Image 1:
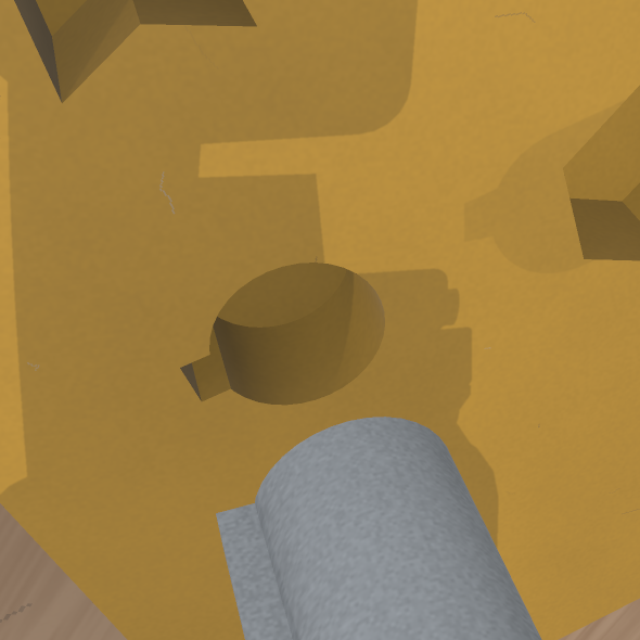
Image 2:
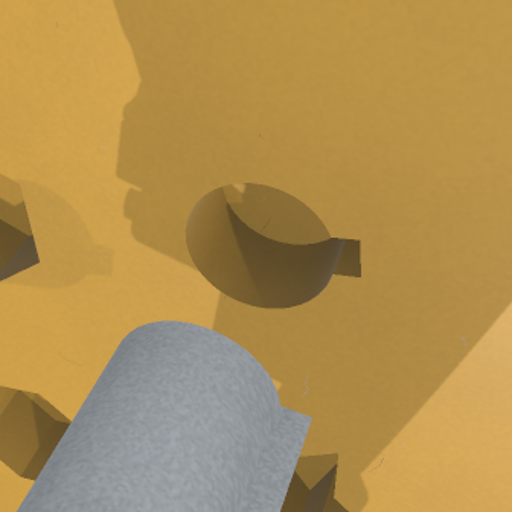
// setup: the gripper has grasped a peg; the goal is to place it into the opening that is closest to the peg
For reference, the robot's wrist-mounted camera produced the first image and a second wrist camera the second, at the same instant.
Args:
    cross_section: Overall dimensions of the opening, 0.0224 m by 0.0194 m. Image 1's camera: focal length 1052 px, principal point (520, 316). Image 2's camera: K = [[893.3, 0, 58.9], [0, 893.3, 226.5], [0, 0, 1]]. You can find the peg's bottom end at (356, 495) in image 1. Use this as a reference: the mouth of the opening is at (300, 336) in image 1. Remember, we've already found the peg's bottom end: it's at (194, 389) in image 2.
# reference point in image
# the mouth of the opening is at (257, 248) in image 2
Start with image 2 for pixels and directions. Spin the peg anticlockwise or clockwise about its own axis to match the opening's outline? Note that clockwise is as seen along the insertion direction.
anticlockwise

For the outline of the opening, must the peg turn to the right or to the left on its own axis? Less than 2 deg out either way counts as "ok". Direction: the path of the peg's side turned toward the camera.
left

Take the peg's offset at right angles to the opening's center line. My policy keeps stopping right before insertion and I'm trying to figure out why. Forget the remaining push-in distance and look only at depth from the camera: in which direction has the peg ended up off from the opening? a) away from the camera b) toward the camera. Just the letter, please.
a

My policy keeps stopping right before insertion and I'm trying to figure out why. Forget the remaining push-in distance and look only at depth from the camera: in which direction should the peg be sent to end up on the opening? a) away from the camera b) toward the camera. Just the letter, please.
b

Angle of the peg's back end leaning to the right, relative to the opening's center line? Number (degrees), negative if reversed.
0.0
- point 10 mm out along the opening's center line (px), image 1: (322, 394)
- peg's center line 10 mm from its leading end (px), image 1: (387, 577)
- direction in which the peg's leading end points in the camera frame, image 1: [-0.38, -0.58, 0.72]
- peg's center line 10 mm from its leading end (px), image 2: (160, 457)
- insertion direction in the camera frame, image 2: [0.44, -0.55, 0.71]
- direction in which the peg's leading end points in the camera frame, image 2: [0.44, -0.55, 0.71]
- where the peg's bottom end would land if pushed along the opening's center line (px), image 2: (260, 254)
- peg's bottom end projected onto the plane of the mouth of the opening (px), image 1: (294, 331)
